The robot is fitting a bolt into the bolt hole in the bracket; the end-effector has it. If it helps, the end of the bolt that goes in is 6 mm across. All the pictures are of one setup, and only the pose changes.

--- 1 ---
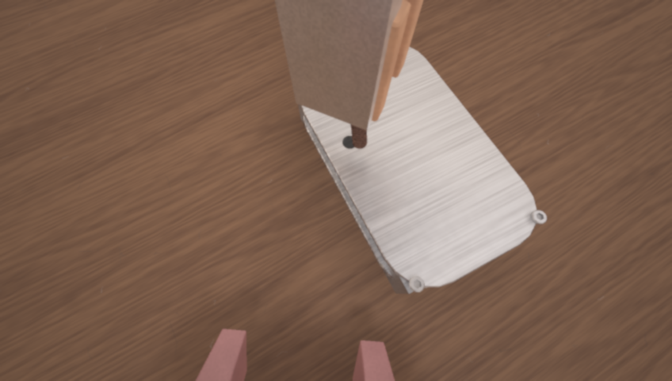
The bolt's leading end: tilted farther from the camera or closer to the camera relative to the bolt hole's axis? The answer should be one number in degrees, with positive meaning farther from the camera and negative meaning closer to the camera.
-4
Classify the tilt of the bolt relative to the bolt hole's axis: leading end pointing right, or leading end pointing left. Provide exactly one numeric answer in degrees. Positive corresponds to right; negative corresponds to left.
7
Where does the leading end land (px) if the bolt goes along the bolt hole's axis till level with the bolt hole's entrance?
(358, 154)

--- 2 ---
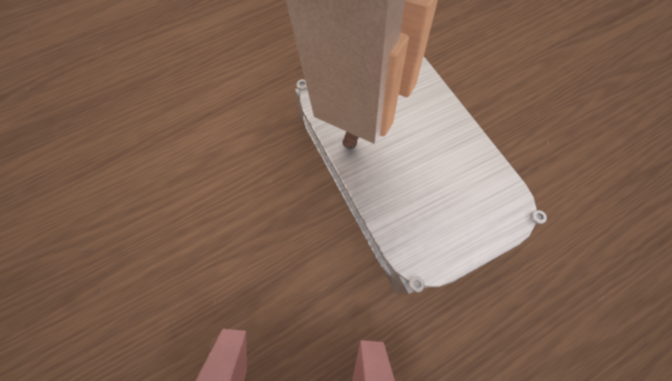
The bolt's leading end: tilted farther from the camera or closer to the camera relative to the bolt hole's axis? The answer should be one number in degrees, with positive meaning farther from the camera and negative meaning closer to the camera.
4
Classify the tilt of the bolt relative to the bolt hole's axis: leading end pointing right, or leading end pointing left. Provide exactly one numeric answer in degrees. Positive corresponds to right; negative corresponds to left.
-8
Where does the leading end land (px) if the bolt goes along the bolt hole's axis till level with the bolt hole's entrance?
(349, 142)

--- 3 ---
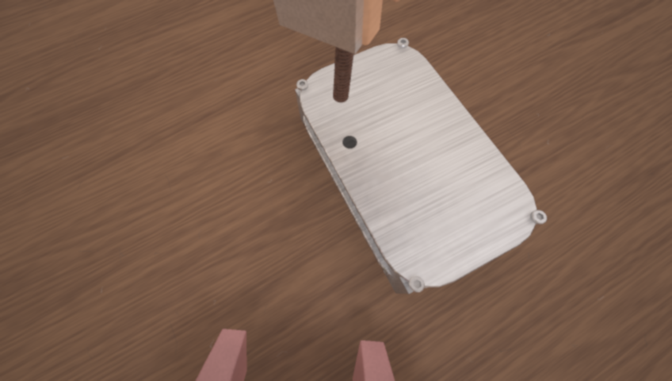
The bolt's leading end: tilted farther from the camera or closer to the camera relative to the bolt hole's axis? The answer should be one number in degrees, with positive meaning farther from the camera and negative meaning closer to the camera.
-4
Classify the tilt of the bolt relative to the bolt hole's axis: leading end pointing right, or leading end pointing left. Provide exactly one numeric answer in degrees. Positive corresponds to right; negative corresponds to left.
-2
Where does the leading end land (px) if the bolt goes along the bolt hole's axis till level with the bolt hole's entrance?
(339, 132)

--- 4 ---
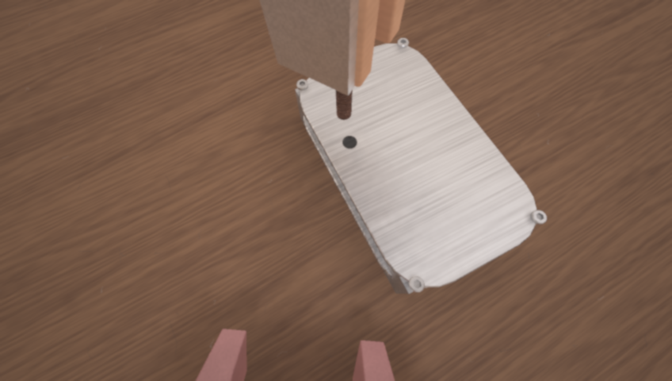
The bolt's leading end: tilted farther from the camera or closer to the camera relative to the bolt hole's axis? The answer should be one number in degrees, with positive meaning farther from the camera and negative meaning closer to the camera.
0
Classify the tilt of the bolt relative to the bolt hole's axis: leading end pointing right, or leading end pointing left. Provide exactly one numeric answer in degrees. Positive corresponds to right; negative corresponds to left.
2
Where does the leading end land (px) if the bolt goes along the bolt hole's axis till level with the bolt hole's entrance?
(342, 136)

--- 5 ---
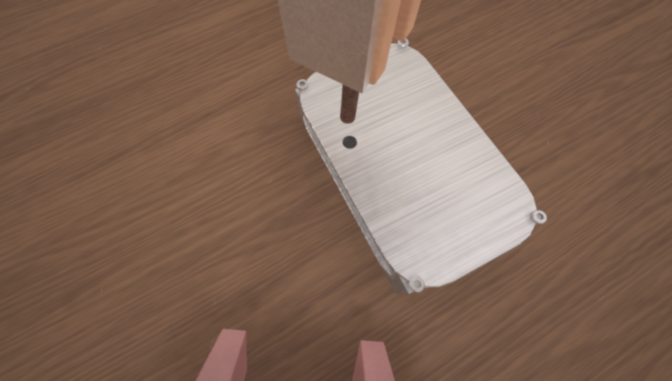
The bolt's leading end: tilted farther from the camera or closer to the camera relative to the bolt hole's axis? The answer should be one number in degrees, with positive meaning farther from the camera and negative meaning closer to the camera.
-3
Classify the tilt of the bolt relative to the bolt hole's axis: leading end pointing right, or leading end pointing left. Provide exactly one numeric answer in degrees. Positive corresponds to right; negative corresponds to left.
-1
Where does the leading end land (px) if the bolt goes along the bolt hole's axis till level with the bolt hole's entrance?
(345, 142)

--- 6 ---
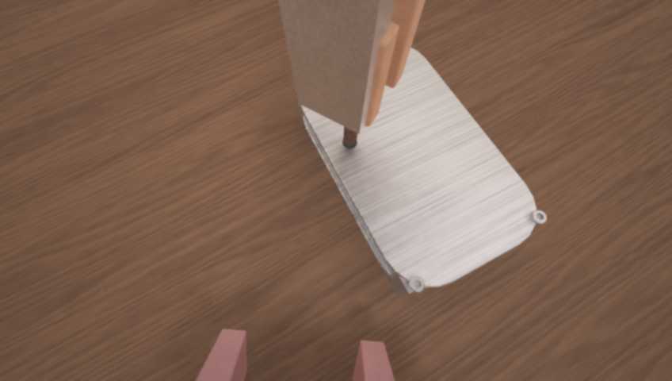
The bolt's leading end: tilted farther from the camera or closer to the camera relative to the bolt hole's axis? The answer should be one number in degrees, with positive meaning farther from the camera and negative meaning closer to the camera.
0
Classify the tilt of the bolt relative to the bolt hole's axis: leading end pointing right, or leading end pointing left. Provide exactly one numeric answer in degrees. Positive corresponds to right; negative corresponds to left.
0
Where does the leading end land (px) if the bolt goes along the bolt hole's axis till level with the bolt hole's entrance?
(349, 142)

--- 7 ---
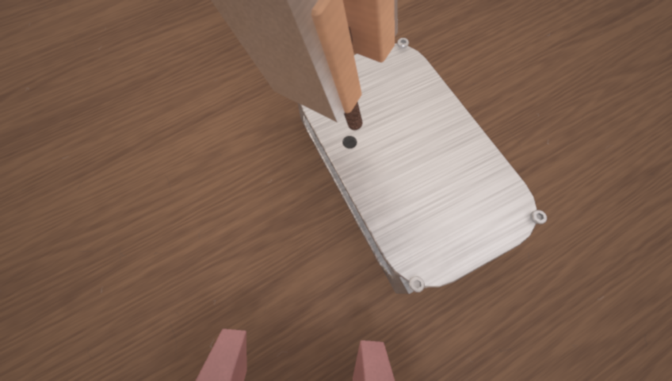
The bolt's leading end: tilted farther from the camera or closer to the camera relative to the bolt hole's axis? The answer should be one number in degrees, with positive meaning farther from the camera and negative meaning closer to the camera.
5
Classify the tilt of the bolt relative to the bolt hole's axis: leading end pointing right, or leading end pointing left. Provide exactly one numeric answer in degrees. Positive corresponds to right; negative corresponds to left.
11
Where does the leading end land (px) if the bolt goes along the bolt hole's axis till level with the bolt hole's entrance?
(352, 144)

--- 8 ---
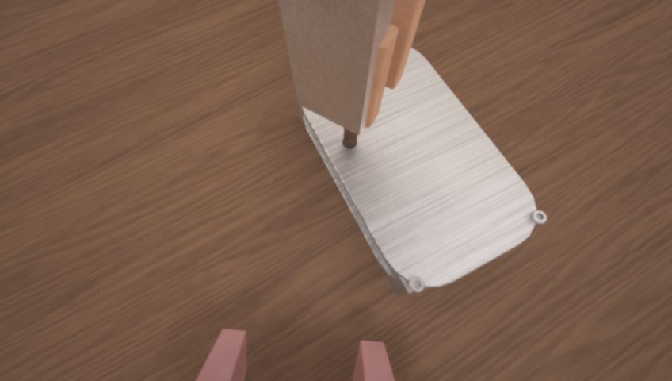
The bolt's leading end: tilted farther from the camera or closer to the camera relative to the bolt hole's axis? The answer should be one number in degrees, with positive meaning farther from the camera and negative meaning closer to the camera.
0
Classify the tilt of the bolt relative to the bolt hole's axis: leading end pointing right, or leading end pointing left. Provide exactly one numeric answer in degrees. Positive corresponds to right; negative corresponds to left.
0
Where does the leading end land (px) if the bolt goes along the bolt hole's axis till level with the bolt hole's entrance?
(349, 142)
